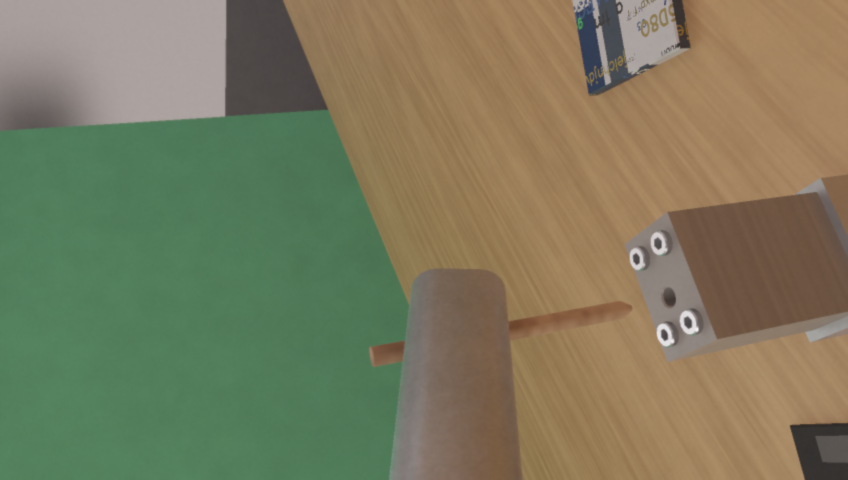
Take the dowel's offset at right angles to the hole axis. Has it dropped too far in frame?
Yes

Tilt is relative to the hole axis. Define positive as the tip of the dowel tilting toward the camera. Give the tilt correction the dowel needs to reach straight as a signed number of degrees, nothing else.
-6
